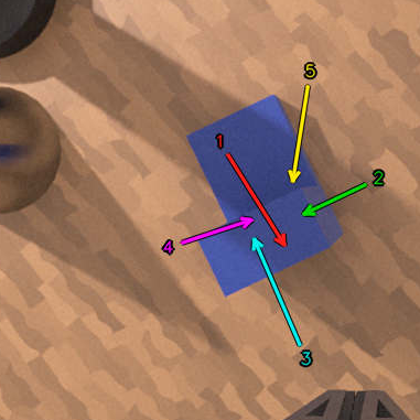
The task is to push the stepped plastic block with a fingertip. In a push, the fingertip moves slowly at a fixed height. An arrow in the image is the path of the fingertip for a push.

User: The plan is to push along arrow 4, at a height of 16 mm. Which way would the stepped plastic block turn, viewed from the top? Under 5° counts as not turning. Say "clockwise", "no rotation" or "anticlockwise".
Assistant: no rotation

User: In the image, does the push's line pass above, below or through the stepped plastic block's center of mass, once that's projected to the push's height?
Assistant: Through it

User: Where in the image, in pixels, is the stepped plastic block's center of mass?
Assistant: (271, 213)

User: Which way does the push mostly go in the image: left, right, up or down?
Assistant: right
